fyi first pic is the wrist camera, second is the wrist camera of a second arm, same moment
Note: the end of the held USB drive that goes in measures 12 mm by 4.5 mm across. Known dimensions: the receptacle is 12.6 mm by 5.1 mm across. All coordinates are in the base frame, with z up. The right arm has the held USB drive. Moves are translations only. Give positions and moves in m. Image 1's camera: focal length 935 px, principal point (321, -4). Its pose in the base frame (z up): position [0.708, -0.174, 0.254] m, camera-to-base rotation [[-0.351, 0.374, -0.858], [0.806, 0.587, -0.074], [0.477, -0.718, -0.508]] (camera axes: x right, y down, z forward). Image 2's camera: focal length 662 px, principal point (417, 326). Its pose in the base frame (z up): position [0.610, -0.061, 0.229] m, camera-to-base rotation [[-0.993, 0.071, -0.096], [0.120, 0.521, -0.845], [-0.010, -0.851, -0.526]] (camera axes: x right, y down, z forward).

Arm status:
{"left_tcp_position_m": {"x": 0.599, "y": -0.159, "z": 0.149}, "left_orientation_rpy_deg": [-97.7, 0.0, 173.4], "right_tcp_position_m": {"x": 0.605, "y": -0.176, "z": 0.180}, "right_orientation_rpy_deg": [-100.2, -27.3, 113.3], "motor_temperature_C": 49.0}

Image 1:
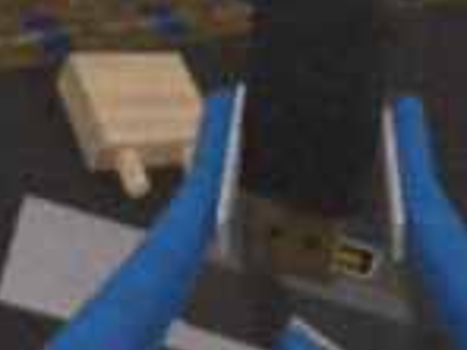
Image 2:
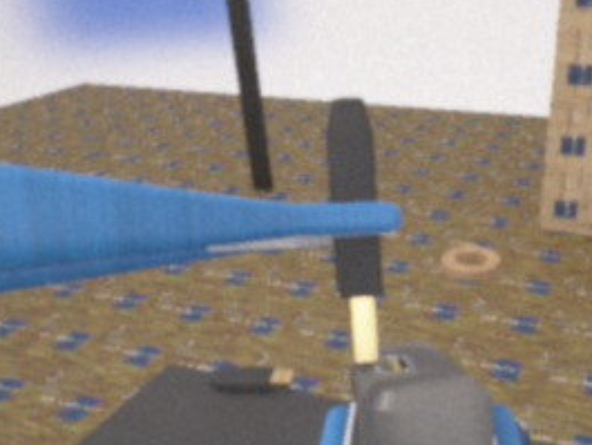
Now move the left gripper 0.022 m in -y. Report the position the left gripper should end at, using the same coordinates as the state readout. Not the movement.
{"x": 0.599, "y": -0.181, "z": 0.149}
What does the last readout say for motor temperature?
49.0 C
